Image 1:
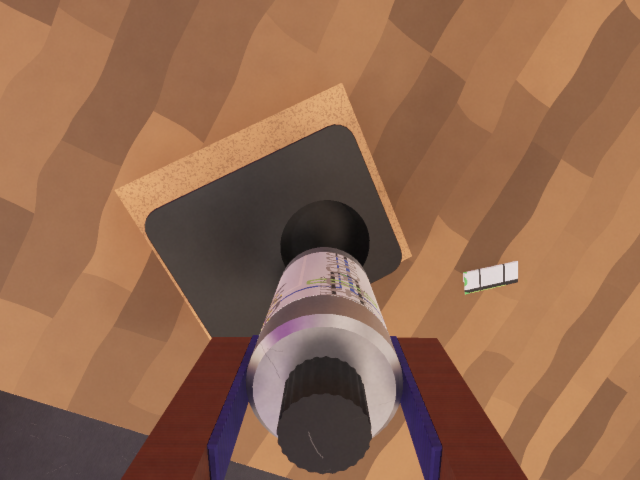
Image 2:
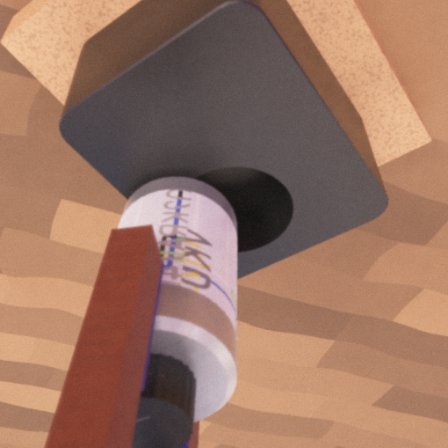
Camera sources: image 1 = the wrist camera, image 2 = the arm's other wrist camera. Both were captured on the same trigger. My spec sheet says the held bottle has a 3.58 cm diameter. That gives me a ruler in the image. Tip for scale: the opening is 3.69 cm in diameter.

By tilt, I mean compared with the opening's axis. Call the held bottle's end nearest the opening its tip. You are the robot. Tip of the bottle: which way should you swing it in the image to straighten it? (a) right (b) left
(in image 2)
b
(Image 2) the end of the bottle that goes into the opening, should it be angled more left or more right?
left
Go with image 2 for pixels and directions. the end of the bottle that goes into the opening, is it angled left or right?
right
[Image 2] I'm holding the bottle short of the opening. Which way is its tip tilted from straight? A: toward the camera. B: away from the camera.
B
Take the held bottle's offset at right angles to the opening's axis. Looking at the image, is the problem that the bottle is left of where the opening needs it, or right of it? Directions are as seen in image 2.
It's left of it.
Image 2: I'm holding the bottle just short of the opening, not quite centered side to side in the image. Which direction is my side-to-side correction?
Rightward.
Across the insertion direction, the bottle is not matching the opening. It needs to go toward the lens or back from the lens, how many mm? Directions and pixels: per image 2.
Toward the lens, 1.7 mm.
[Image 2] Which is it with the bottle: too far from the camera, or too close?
Too far from the camera, 1.7 mm.
